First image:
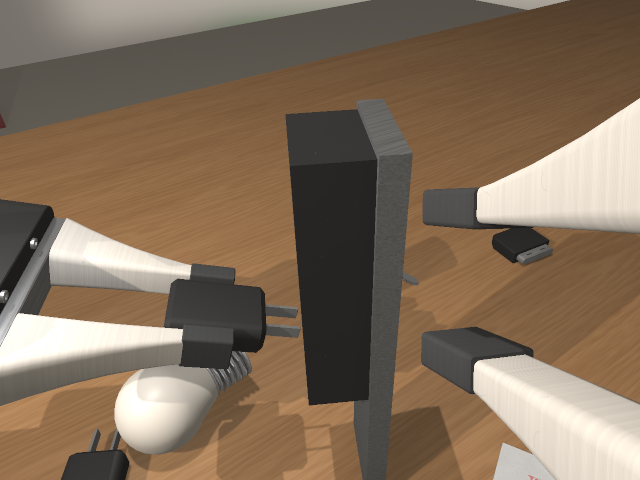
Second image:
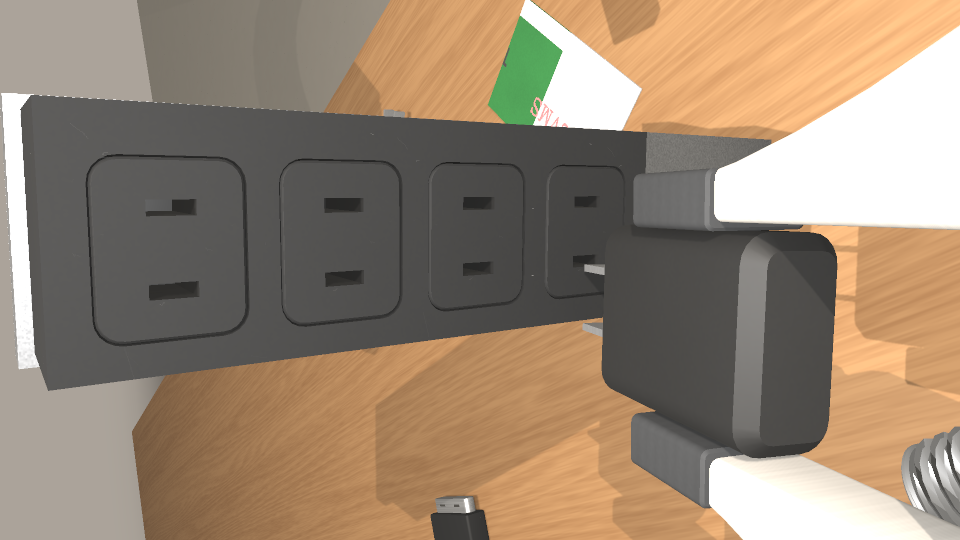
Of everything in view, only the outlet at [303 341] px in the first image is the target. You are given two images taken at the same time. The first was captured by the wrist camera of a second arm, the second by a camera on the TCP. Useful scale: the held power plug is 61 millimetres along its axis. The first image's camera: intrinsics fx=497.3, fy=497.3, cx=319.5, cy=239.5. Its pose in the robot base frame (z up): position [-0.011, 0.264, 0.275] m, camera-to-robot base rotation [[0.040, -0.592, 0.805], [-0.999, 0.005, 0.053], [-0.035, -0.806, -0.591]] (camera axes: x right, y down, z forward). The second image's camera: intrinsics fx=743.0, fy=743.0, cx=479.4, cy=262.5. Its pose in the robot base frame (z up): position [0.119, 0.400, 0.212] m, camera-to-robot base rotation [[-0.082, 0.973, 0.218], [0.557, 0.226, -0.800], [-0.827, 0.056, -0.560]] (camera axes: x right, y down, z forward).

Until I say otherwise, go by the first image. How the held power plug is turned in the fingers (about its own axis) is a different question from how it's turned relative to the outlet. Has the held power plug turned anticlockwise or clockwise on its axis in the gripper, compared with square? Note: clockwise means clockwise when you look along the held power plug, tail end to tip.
Clockwise

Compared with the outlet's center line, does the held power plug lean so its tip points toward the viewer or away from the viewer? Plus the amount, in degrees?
13.3° away

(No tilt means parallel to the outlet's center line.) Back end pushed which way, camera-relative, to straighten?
Away from the camera.
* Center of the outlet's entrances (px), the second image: x=586, y=231
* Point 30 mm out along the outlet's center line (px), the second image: x=698, y=242
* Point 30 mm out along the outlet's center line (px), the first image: x=238, y=347
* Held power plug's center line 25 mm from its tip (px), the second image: x=657, y=312
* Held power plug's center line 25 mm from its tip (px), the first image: x=246, y=317
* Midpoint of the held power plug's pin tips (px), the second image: x=595, y=296
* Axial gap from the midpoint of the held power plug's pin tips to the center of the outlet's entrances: 1.8 mm
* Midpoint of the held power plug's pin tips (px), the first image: x=298, y=322
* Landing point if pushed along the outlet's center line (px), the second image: x=590, y=295

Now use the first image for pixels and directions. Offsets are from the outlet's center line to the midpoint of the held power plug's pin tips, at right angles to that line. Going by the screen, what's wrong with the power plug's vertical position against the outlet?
It's high

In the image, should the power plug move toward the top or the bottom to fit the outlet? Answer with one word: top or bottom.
bottom

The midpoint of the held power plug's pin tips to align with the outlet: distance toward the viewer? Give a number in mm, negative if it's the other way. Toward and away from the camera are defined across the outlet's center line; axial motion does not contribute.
10.9
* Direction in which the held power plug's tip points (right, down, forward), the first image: [0.96, 0.13, 0.24]
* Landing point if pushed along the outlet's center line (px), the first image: x=301, y=322

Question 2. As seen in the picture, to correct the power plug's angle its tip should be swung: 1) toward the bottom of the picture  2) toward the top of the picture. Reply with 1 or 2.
2

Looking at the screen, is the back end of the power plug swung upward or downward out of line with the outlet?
upward
